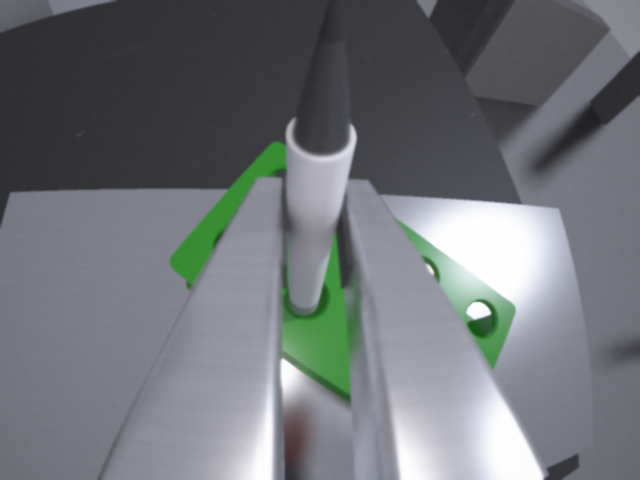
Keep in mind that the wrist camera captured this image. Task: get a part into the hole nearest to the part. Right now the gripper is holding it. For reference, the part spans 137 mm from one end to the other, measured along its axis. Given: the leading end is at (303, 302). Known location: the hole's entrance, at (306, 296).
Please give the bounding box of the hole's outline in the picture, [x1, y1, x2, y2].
[285, 276, 327, 317]

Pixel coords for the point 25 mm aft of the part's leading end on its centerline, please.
(305, 284)

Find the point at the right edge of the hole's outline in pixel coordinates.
(327, 297)

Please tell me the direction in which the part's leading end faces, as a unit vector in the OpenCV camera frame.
[-0.05, 0.44, 0.90]

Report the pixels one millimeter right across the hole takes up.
2.1

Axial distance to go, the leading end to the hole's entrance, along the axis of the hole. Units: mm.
Can't tell exactly from nearly end-on: roughly 0 to 12 mm. A side view would help.

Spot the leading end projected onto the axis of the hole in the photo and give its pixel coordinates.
(306, 295)

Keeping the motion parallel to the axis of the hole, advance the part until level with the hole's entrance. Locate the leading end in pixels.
(303, 302)

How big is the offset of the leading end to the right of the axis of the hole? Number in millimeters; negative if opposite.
-1.4

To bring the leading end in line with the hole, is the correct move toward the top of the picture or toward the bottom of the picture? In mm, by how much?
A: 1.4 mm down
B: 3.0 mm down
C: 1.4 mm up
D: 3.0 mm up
D

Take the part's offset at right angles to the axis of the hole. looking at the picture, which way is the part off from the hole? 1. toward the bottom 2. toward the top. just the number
1

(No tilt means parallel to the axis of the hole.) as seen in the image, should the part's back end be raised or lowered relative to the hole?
it should be lowered.

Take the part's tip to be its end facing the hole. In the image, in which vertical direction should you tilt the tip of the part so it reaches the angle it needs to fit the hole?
Up

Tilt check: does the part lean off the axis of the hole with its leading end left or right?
right
